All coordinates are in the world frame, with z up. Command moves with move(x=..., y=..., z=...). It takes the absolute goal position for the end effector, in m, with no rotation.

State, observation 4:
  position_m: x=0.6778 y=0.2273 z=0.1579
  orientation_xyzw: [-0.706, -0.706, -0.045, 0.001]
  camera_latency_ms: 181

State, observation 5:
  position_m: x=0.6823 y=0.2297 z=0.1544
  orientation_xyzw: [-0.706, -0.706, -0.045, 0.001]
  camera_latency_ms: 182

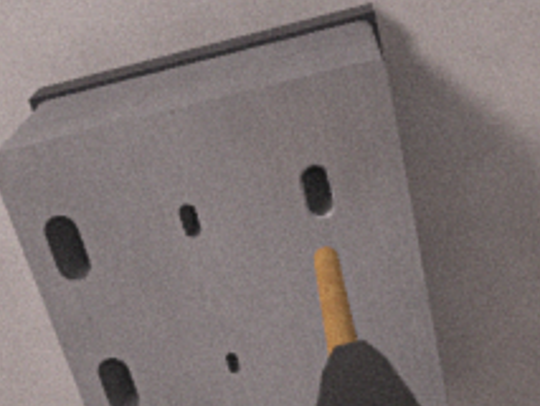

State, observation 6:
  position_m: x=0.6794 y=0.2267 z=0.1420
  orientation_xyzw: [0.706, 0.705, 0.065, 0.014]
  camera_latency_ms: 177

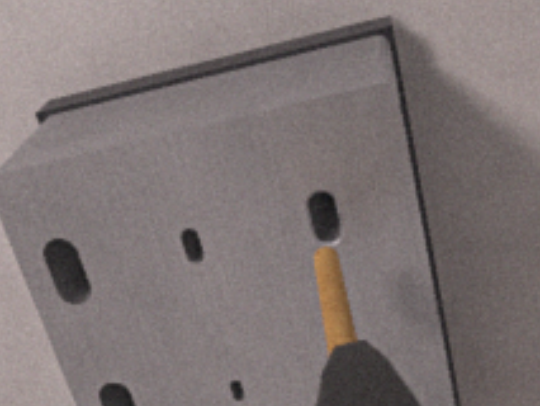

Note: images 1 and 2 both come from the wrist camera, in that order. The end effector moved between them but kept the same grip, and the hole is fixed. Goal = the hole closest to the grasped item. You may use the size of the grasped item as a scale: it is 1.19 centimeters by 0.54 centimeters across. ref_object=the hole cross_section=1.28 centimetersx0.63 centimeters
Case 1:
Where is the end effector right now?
x=0.6794 y=0.2267 z=0.1420

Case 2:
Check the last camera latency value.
177 ms

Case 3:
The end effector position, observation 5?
x=0.6823 y=0.2297 z=0.1544

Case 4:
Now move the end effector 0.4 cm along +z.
move(x=0.6794, y=0.2267, z=0.1460)
